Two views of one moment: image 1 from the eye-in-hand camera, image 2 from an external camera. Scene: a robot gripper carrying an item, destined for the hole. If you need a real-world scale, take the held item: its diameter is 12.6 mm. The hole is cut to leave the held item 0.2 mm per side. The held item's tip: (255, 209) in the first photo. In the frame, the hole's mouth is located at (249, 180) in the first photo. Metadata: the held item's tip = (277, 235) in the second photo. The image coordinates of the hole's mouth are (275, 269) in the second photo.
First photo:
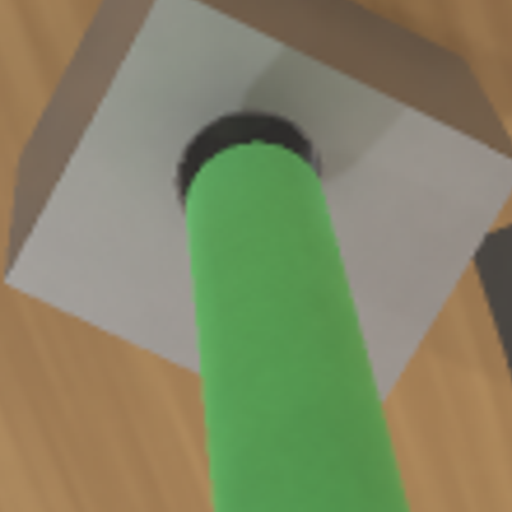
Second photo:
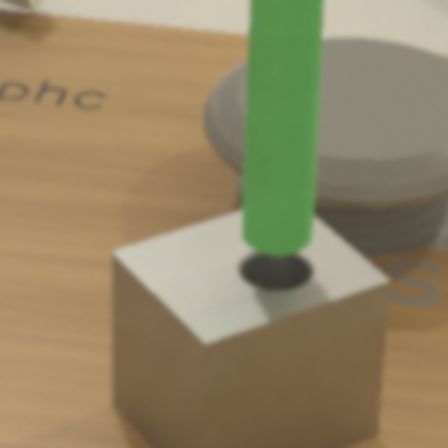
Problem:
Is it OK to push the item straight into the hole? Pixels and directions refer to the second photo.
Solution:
Yes. It's lined up and straight, so guide it straight in.
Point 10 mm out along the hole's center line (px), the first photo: (257, 219)
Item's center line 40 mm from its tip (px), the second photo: (285, 38)
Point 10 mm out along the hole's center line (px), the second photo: (277, 223)
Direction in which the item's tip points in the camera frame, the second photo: [0.00, 0.84, 0.54]
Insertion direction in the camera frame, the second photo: [0.00, 0.84, 0.54]
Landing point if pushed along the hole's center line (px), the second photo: (275, 269)
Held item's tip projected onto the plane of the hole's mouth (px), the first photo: (250, 181)
